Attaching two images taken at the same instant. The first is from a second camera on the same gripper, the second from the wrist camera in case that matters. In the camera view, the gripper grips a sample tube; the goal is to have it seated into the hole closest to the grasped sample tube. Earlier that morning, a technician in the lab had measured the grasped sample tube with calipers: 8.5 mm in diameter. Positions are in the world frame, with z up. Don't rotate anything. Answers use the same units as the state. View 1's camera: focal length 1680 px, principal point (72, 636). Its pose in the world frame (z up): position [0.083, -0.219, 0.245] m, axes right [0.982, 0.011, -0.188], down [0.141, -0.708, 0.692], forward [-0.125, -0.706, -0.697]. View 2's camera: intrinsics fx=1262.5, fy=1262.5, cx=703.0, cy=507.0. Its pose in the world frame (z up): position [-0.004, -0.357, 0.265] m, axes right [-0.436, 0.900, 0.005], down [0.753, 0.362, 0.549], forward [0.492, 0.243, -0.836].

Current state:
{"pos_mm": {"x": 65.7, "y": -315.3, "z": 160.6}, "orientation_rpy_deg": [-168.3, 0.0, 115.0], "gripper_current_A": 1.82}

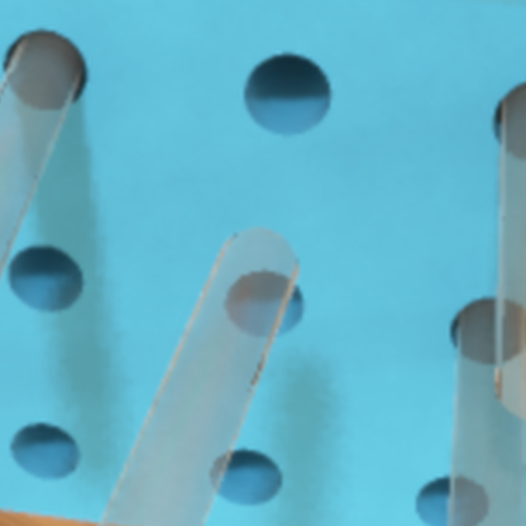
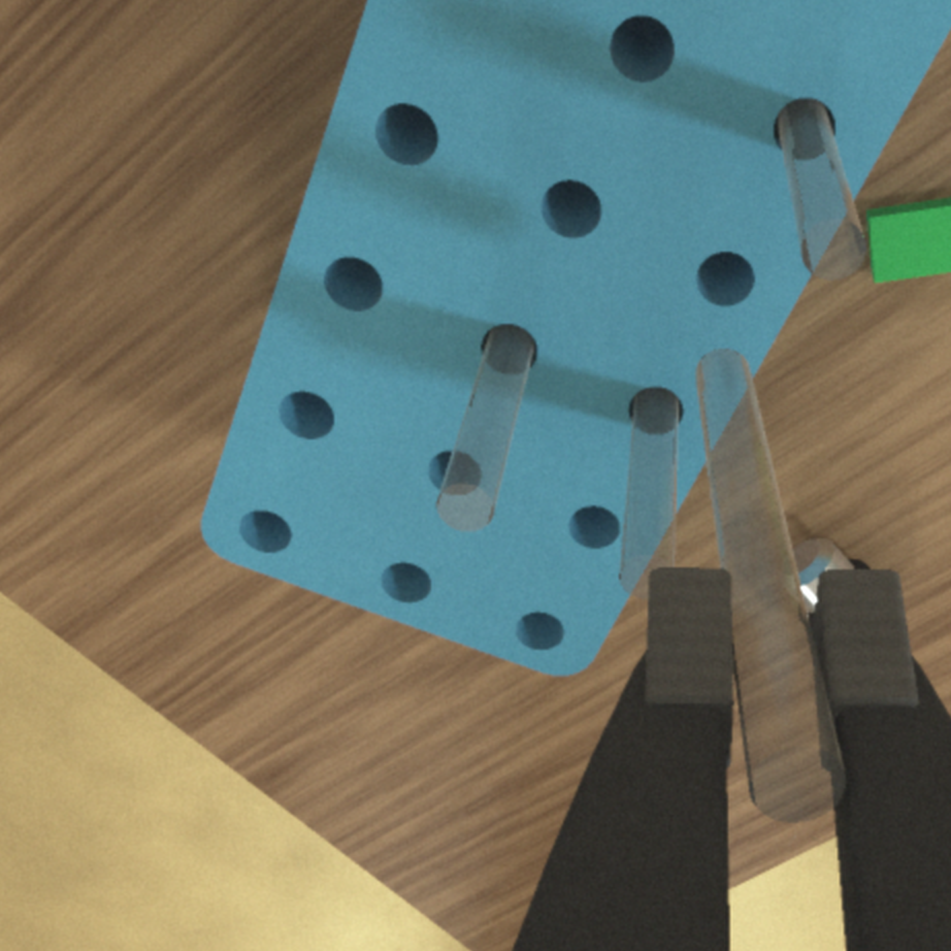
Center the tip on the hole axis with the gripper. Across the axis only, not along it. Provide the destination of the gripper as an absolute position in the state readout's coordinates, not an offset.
{"x": 65.0, "y": -314.4, "z": 160.6}
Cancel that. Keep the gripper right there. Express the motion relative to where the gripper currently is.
{"x": 0.0, "y": 0.0, "z": 0.0}
